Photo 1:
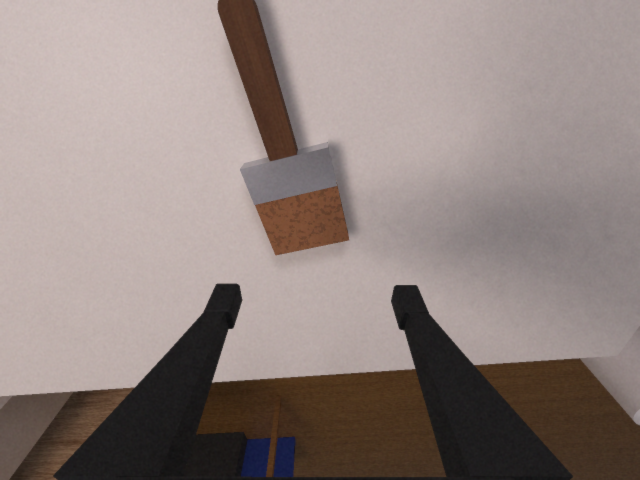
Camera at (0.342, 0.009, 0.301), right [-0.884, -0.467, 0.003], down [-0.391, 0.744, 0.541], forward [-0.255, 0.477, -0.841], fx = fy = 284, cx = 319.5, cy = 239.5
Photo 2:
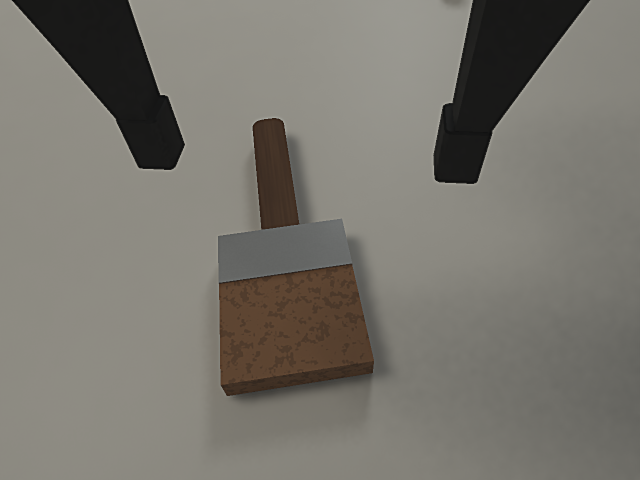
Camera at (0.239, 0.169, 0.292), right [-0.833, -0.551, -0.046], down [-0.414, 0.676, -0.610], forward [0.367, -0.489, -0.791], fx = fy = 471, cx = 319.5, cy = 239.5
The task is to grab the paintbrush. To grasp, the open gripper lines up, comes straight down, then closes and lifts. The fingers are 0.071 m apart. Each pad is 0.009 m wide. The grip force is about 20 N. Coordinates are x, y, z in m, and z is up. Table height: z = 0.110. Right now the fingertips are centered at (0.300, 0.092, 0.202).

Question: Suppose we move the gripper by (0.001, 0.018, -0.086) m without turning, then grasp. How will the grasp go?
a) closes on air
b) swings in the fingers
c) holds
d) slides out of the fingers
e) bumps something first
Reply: c
